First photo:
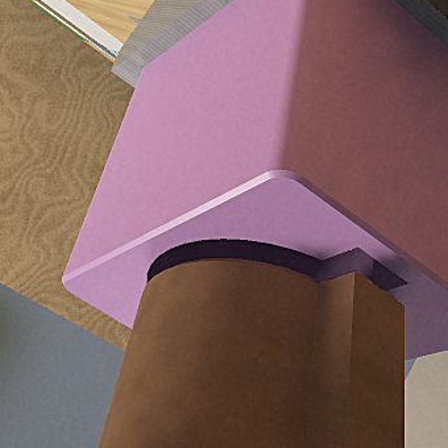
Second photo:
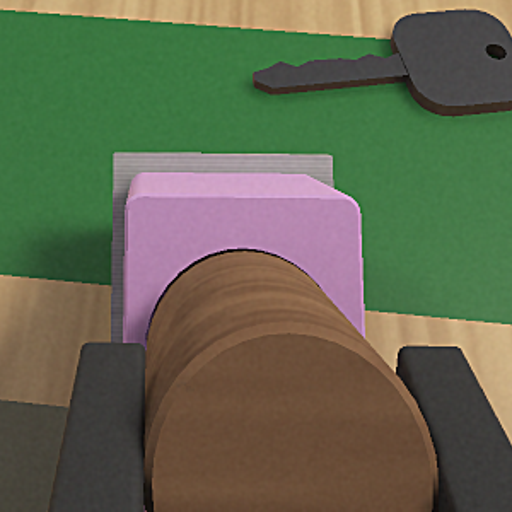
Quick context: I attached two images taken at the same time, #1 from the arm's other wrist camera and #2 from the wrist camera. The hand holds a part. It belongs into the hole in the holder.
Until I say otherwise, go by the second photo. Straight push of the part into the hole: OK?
Yes. It's lined up and straight, so slide it straight in.
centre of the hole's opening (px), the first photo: (261, 307)
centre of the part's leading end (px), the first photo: (258, 321)
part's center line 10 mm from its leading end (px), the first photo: (240, 438)
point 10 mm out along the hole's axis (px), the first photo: (244, 422)
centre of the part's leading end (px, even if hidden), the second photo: (245, 355)
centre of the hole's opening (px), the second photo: (244, 354)
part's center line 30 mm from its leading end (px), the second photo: (282, 457)
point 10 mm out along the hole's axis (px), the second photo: (254, 380)
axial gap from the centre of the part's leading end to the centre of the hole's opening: 1 mm
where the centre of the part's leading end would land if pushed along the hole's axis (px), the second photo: (244, 352)
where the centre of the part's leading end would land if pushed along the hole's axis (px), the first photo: (260, 308)
